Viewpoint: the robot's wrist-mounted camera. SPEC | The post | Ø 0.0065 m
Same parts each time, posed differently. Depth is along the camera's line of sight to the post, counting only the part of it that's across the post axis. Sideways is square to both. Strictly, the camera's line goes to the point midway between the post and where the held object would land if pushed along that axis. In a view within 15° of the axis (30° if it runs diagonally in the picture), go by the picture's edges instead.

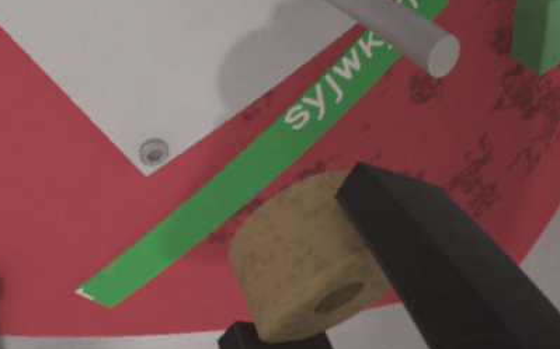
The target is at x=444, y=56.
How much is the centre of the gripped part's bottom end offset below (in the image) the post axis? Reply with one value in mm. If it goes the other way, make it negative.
30
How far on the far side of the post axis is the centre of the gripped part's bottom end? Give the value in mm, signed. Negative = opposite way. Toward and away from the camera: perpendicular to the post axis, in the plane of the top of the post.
-3
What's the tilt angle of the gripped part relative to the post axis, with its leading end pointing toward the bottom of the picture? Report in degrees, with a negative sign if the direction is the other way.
-4.3
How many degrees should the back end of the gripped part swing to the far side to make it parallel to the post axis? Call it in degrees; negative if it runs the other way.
-7.6
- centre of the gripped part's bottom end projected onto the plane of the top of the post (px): x=287, y=202

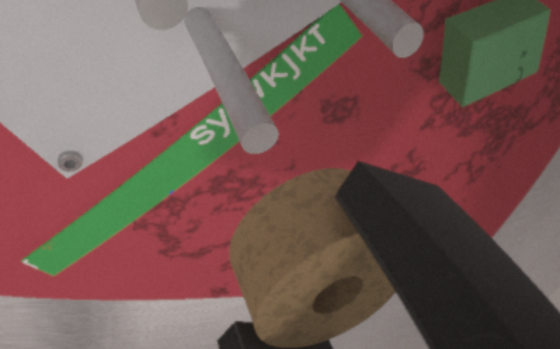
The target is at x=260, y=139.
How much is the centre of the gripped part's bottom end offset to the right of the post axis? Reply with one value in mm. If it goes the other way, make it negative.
0
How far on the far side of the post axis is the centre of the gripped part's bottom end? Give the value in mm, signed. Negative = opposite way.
0
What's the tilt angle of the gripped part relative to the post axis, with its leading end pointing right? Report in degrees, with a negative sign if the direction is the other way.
-4.4
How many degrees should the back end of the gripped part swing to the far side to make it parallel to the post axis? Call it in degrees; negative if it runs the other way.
5.8
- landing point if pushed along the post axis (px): x=260, y=139

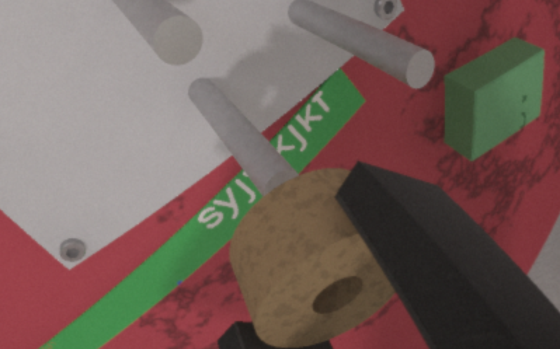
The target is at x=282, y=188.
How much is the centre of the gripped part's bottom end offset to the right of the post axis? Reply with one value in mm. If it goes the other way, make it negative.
-1
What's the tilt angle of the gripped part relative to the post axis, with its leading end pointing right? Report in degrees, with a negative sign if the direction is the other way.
5.8
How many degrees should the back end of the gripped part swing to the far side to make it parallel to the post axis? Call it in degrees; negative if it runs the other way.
-4.6
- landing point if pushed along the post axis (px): x=273, y=191

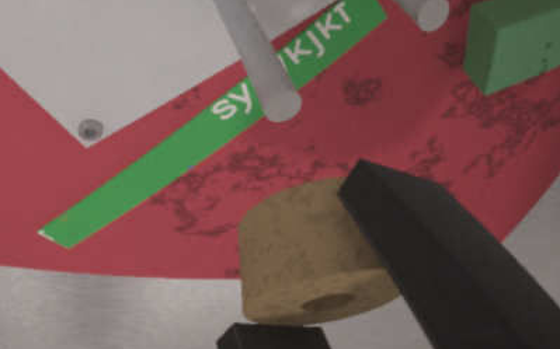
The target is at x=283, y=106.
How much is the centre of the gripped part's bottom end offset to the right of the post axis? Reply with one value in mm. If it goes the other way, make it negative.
-2
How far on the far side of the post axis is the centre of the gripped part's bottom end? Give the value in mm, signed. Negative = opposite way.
1
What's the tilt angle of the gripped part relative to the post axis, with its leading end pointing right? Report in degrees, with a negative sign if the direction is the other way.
10.1
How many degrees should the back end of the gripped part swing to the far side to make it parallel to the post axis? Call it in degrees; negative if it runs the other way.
-7.0
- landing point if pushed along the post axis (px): x=274, y=115

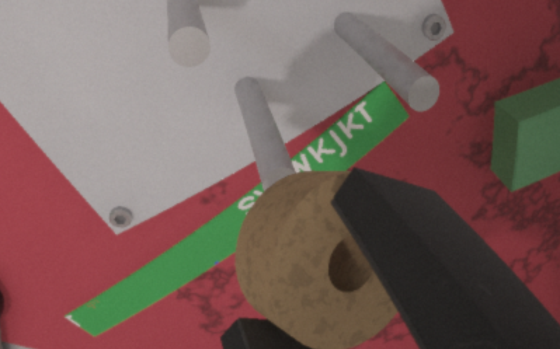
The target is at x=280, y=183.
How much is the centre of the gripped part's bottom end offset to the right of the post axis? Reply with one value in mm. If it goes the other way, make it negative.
1
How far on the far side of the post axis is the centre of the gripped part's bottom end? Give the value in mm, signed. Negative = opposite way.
-2
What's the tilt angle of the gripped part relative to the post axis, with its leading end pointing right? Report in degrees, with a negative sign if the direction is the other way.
-23.9
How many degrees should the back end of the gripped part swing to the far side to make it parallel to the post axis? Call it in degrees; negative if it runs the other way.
24.2
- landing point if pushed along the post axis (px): x=280, y=171

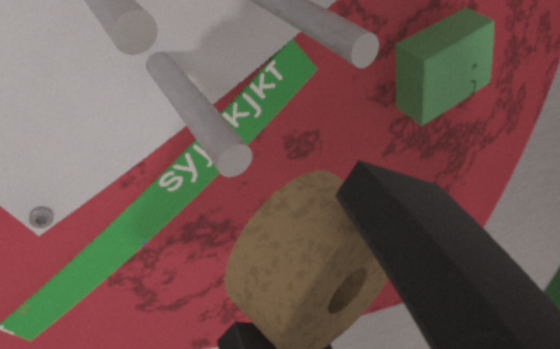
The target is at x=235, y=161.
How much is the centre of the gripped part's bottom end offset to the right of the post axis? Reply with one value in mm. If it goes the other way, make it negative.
-1
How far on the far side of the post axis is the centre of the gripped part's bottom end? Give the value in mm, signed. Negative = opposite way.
-1
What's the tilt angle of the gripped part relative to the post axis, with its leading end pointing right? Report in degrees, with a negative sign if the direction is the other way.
-12.5
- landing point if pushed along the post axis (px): x=228, y=159

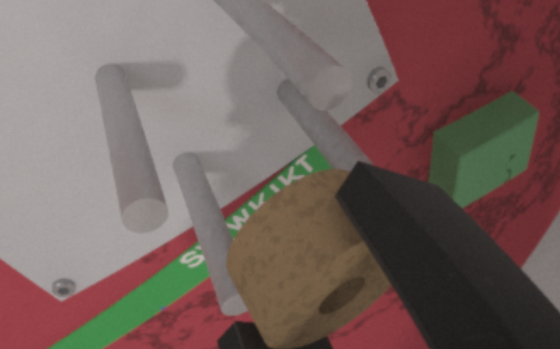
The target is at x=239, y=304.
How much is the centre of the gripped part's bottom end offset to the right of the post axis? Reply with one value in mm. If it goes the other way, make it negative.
13
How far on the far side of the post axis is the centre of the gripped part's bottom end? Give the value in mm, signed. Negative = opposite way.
-20
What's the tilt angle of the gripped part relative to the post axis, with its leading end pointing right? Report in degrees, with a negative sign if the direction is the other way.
-6.6
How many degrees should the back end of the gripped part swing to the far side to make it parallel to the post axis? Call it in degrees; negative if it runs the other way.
-6.9
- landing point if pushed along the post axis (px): x=280, y=201

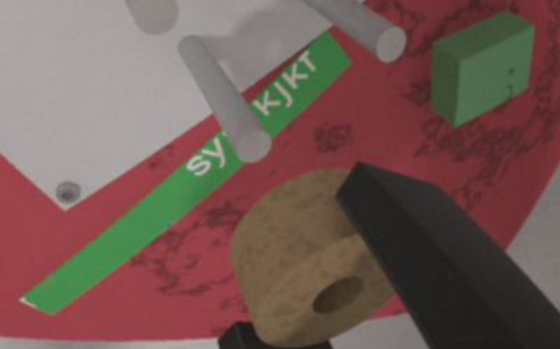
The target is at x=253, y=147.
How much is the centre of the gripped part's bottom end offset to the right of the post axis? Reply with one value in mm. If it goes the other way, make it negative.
0
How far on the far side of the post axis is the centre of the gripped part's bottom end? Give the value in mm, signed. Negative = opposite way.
0
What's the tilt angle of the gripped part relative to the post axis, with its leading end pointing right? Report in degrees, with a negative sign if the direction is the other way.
0.0
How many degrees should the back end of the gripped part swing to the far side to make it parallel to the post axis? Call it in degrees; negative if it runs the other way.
0.0
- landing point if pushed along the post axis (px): x=253, y=147
